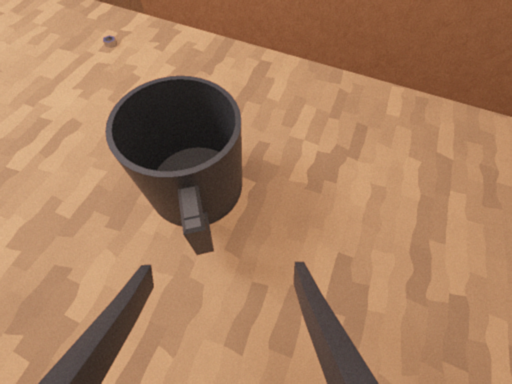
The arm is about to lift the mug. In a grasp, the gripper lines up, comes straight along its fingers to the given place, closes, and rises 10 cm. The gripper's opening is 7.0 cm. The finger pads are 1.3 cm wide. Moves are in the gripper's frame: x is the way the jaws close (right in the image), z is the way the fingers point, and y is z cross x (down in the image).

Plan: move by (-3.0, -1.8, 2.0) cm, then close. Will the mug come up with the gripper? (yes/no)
yes

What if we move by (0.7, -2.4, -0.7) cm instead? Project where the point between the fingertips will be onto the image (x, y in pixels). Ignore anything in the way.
(238, 237)

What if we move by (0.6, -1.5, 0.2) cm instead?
(236, 244)

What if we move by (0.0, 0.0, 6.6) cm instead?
(230, 220)

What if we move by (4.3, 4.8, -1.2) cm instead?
(308, 366)
